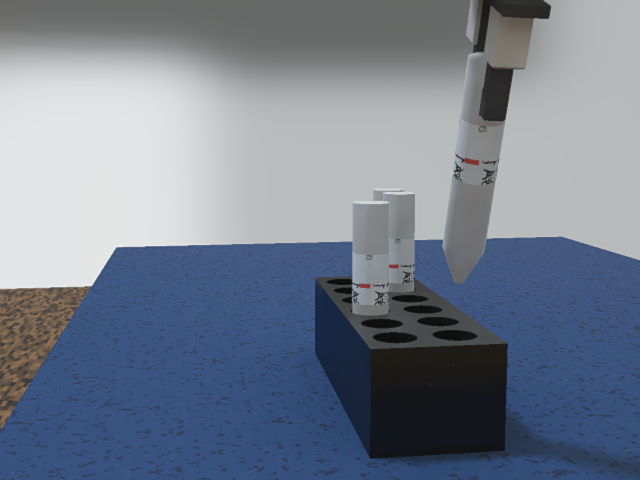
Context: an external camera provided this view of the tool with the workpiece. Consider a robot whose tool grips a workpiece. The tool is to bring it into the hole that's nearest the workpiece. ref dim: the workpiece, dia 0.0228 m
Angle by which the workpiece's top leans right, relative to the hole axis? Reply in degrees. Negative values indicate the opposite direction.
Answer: 6.4

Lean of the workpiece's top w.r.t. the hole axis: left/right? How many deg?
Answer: 6.4° right

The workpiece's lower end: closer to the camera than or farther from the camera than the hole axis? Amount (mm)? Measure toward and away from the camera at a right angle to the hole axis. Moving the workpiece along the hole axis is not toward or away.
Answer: Hard to tell from this view: somewhere between 2 mm closer and 8 mm farther. I'd look again from closer, or from another side.

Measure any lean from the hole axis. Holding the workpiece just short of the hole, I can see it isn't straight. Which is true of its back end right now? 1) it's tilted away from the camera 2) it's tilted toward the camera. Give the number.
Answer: 2

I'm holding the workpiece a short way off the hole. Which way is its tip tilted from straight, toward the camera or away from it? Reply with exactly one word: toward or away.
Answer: away
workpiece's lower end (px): (458, 281)
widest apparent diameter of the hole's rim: 45 px
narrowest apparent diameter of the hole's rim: 11 px
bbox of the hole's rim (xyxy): [432, 329, 477, 340]
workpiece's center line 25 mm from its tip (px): (464, 240)
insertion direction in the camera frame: [0.00, 0.99, 0.13]
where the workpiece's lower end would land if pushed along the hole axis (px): (457, 334)
